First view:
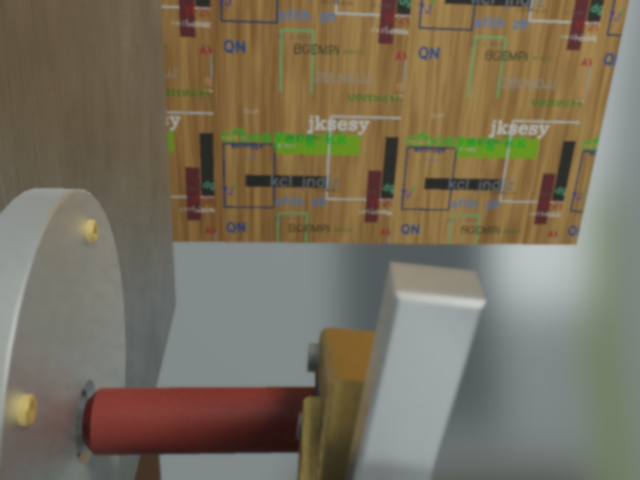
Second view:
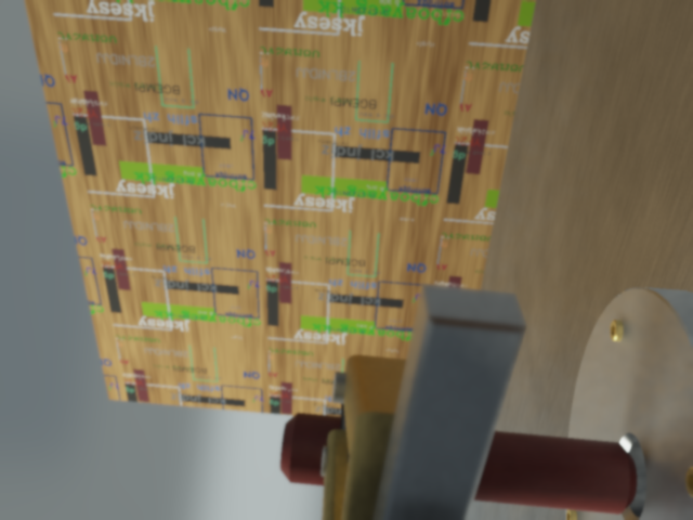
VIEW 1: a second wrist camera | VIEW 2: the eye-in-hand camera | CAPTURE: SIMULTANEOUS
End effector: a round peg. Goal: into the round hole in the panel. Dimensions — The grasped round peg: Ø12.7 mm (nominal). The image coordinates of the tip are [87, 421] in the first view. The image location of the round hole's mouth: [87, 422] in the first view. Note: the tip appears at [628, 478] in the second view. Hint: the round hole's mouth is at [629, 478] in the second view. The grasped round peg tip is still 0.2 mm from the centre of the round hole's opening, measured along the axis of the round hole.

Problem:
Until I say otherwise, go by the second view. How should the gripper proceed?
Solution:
It's lined up and straight, so push it straight in.
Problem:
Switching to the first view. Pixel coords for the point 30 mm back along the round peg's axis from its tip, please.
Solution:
[244, 419]
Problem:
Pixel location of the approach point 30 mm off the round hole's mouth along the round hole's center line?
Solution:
[243, 420]
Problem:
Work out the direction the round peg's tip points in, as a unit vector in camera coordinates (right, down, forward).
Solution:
[-1.00, -0.02, -0.09]
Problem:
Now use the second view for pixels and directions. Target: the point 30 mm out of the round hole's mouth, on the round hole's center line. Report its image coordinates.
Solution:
[464, 463]
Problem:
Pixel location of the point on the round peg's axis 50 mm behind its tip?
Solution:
[355, 453]
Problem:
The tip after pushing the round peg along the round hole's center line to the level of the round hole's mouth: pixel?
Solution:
[629, 478]
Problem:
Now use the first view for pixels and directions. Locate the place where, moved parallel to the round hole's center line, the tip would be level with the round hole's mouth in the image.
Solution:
[86, 421]
